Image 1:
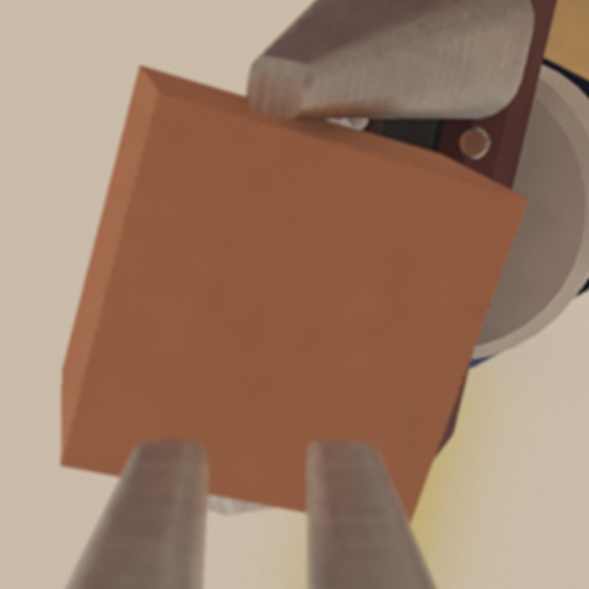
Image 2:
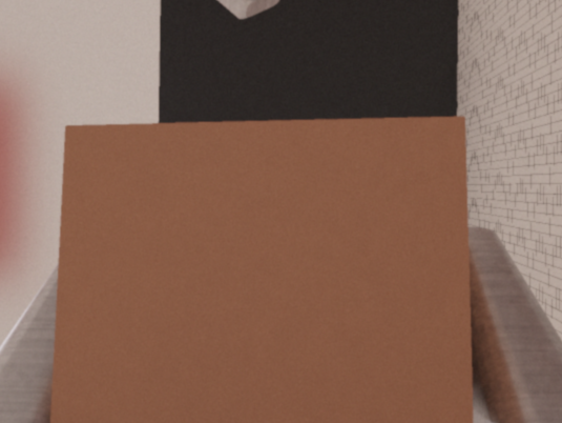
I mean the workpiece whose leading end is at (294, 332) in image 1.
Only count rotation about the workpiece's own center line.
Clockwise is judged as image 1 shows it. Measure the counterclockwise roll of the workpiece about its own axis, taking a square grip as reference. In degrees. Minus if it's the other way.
-7
